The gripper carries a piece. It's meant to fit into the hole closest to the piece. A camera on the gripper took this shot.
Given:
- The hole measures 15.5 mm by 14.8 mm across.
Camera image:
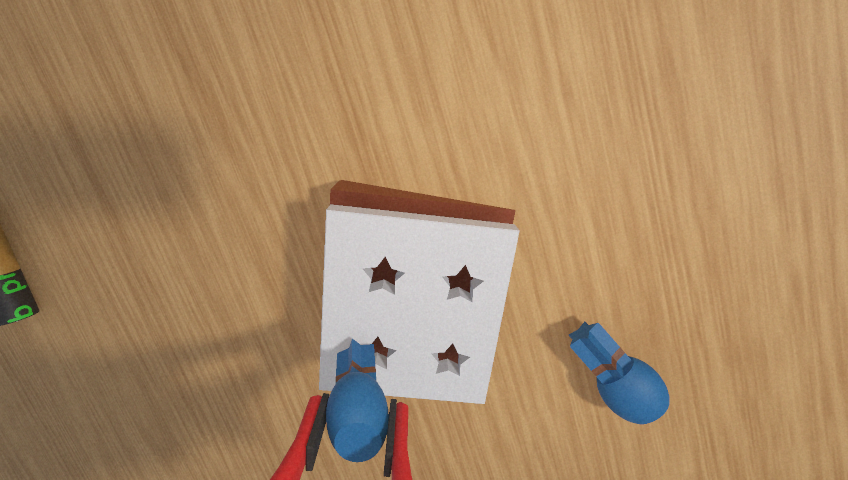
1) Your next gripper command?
Tilt the piece's back end 9° to the left and 3° nearer to the camera, pivoting on its tip. Turn it 17° clockwise, as seen from its back end. Shift the piece 7.3 mm to the right. Then guide it straight in.
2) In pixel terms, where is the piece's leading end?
[357, 352]
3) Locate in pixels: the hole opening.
[376, 354]
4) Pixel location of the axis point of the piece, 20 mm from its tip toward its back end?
[357, 391]
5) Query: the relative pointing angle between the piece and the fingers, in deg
9°
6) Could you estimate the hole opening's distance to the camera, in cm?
16.6 cm
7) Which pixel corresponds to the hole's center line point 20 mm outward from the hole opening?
[370, 388]
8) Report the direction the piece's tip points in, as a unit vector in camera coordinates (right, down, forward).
[-0.16, -0.40, 0.90]
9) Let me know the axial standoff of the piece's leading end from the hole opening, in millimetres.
1.3 mm
